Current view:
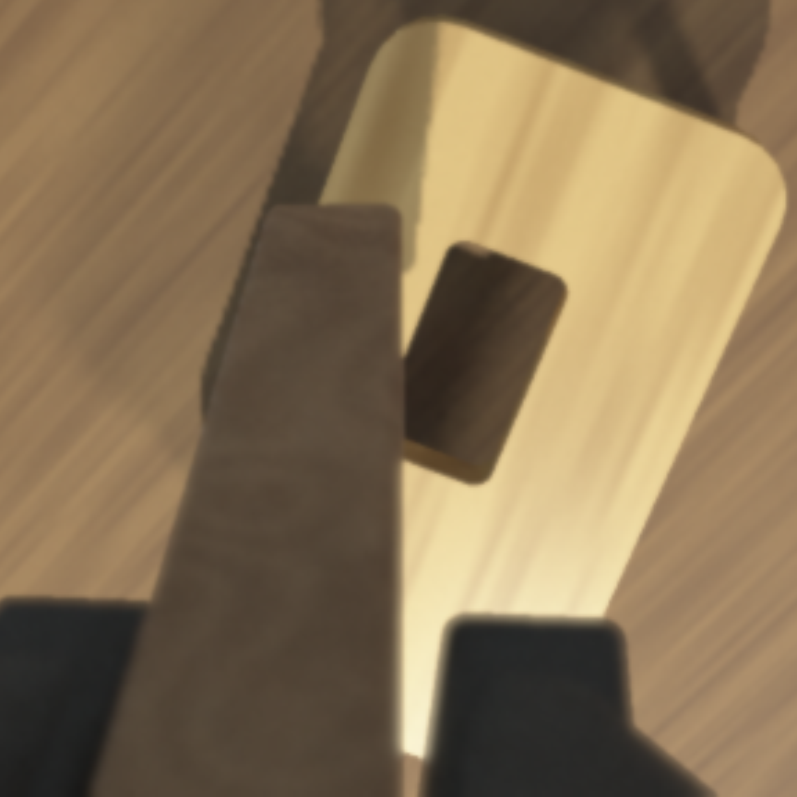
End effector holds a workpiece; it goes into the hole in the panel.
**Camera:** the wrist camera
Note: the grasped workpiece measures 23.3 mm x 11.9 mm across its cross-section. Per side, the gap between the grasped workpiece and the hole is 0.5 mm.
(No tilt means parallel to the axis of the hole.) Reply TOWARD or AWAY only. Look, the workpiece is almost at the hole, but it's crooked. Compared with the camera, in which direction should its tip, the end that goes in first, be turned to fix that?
AWAY

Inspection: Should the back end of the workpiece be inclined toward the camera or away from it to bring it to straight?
The back end should be inclined 2° toward the camera.

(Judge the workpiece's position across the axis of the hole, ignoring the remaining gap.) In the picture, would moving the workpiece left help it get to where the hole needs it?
No

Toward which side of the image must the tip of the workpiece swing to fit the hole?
Right

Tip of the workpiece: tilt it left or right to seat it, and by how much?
Right by 7°

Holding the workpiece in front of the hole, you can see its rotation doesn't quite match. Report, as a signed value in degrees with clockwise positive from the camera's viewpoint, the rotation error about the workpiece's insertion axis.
-20 degrees

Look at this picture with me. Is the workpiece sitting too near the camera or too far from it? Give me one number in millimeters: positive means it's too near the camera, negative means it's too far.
+5.4 mm

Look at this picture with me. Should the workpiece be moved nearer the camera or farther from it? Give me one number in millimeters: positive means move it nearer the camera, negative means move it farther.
-5.4 mm
